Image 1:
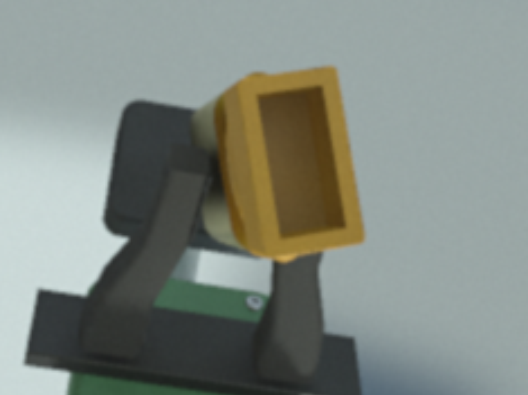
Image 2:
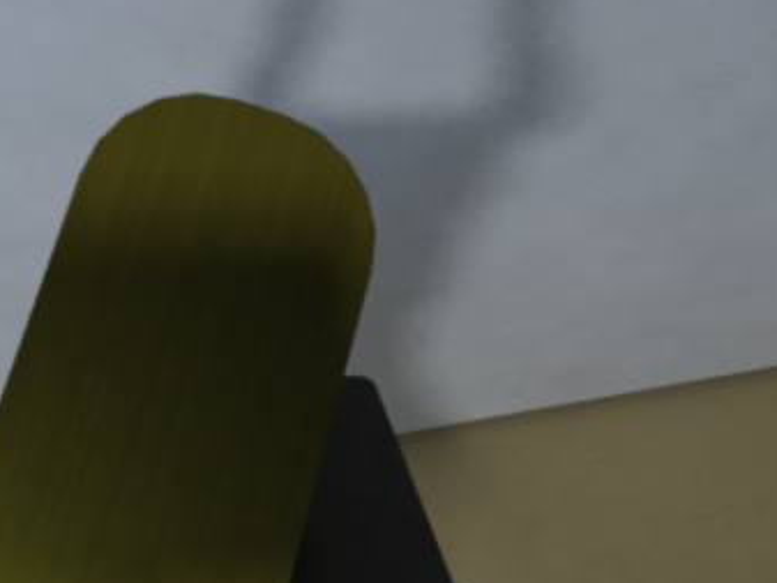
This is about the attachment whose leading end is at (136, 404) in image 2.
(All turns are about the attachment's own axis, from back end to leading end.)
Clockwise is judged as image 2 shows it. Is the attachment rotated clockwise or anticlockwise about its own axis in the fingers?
Clockwise
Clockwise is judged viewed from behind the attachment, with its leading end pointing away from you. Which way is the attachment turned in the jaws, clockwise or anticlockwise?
Clockwise
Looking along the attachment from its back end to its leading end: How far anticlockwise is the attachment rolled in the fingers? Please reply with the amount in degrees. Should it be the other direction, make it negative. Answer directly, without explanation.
-19
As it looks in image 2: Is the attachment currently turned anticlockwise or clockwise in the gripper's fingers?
Clockwise
